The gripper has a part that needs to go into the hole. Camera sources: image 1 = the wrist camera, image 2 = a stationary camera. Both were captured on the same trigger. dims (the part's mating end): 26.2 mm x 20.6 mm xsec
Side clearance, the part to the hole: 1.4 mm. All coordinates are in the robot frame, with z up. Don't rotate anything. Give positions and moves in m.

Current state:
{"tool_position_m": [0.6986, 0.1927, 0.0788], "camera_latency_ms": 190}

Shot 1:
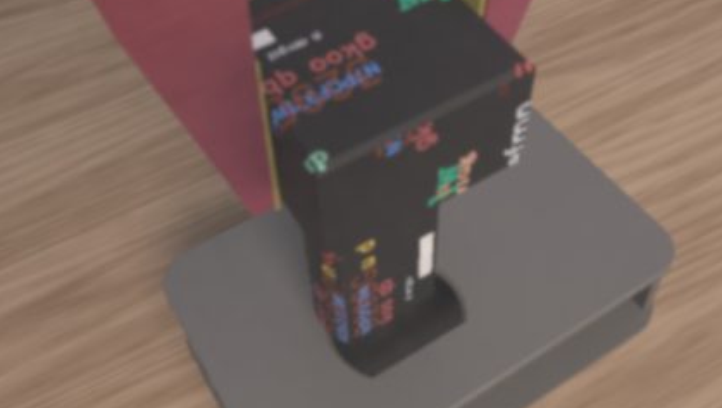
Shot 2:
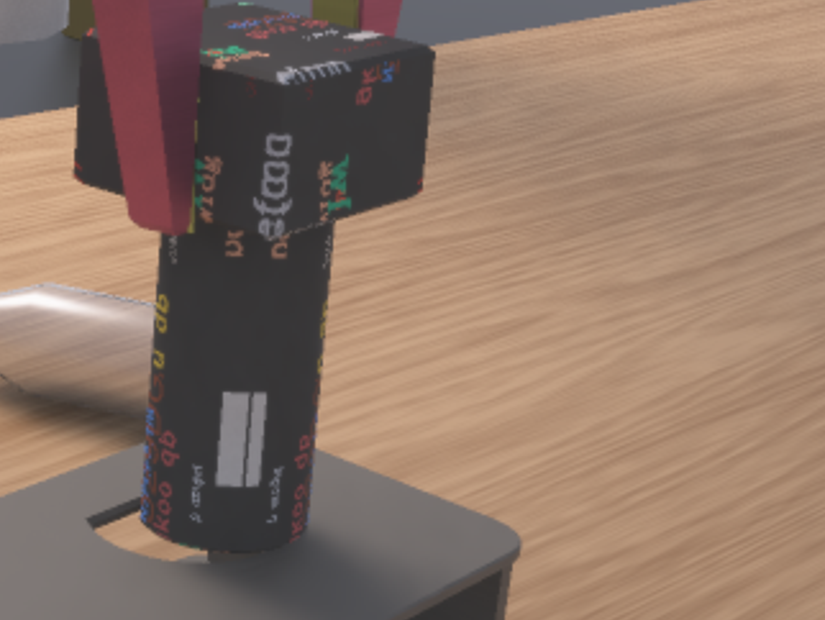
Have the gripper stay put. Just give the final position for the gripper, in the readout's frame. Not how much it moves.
[0.6986, 0.1927, 0.0788]
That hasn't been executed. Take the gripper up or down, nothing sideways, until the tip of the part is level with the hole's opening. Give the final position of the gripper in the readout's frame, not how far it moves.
[0.6986, 0.1927, 0.0772]
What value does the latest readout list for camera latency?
190 ms
